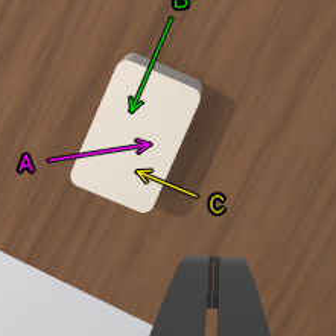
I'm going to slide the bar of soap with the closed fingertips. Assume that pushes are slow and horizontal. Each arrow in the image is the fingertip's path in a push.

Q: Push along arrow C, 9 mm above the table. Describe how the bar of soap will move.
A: It slides, and turns clockwise by about 25° (seen from above).
